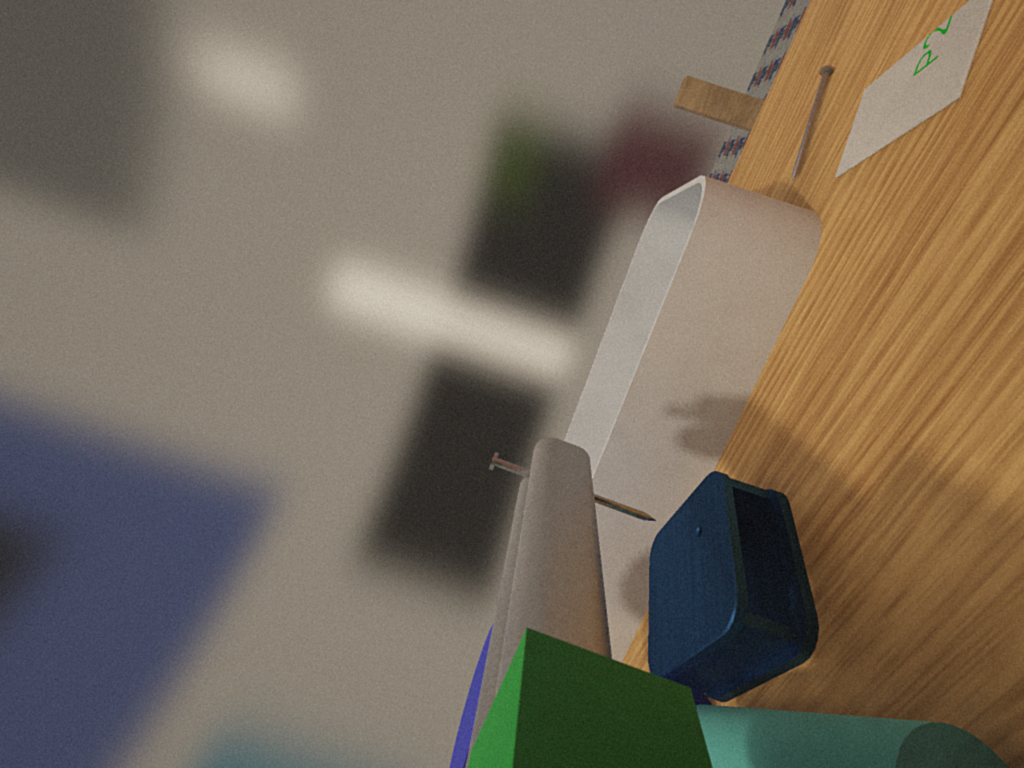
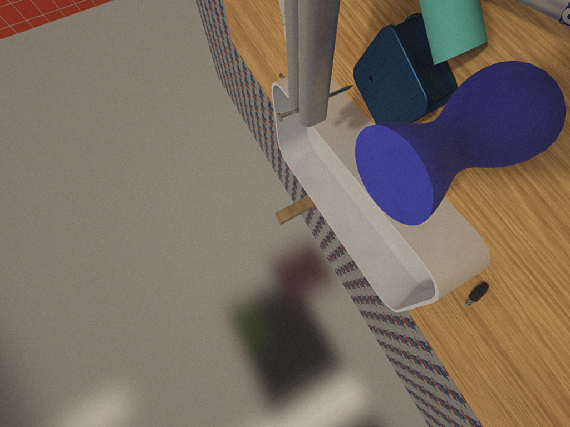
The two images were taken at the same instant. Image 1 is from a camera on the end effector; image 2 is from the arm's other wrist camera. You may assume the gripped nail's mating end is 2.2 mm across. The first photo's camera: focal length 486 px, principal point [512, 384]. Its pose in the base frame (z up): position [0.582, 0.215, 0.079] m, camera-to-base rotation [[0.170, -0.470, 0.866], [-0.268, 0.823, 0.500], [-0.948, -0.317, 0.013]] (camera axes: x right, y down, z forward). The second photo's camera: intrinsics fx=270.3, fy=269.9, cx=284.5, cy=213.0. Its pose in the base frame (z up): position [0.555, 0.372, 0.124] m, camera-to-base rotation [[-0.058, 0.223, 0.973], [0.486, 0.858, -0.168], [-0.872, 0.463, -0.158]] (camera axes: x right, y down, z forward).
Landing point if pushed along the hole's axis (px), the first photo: [700, 535]
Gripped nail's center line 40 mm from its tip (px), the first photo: [518, 470]
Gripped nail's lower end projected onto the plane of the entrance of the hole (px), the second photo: [371, 76]
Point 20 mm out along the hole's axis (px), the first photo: [630, 508]
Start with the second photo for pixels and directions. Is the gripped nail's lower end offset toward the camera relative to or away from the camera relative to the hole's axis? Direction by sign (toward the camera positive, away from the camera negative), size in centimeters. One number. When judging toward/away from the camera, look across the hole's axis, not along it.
+0.1
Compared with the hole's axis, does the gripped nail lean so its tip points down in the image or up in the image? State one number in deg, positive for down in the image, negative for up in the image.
+1
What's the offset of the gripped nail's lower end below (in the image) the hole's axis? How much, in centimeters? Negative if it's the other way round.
-0.1
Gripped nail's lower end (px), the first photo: [655, 520]
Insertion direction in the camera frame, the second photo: [0.87, -0.46, 0.16]
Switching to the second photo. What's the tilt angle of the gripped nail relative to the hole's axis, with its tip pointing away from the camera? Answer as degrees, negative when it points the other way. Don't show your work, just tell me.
-1
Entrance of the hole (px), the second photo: [370, 79]
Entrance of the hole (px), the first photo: [698, 531]
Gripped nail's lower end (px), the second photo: [353, 85]
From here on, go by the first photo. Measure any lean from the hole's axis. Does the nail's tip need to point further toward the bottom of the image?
No
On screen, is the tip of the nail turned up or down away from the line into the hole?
down
